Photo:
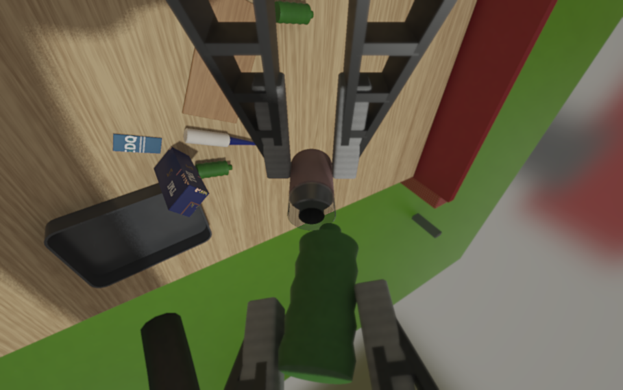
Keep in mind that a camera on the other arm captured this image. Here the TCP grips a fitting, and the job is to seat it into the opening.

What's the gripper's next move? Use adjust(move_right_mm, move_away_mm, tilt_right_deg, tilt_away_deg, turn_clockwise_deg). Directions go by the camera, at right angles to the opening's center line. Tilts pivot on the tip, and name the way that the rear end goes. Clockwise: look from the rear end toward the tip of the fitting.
adjust(-6.7, -4.7, 8, -1, 0)
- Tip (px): (330,229)
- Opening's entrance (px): (311,216)
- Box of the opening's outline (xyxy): [298, 207, 324, 224]
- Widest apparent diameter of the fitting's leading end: 21 px
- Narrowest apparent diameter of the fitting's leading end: 12 px
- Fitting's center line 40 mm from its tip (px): (317,350)
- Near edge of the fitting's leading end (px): (330,222)
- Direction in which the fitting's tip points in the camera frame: [0.13, -0.73, 0.67]
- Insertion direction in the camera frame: [0.00, -0.72, 0.70]
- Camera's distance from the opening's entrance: 10.1 cm
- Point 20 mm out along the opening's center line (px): (311,265)
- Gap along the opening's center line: 2.5 mm
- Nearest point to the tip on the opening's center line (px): (311,221)
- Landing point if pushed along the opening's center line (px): (330,223)
